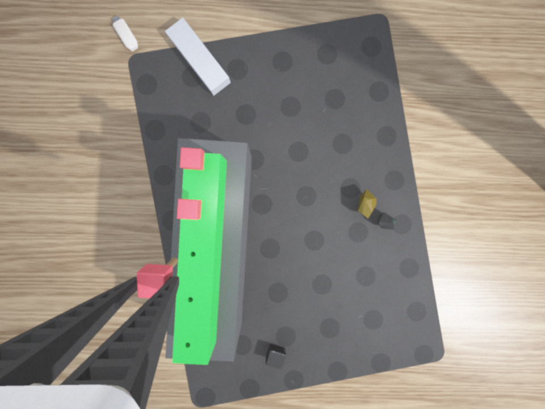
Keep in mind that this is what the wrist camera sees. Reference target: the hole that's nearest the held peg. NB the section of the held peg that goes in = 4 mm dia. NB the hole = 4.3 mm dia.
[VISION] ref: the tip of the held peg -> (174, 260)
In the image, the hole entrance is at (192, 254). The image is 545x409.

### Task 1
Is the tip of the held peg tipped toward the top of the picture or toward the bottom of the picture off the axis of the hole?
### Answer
Up

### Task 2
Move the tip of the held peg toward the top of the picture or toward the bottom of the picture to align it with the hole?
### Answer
Down

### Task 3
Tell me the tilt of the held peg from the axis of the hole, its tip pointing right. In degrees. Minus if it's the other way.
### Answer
2
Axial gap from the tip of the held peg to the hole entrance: 39.2 mm
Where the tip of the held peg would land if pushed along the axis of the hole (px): (192, 248)
